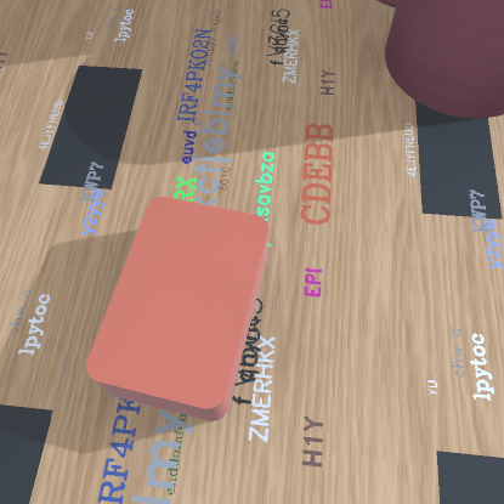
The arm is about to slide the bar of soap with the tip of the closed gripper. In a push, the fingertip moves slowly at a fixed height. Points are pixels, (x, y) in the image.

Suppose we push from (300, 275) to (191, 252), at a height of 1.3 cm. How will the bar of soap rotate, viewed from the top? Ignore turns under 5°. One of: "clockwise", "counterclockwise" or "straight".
counterclockwise
